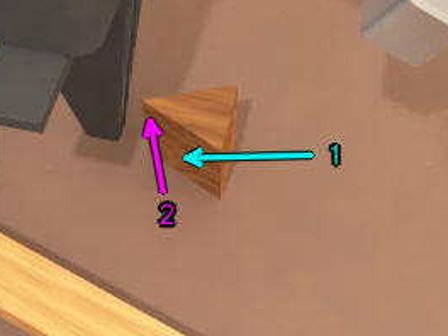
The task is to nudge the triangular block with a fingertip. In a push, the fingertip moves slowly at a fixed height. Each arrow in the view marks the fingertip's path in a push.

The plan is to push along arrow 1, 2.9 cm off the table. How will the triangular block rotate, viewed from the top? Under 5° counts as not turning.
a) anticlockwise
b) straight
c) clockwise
c
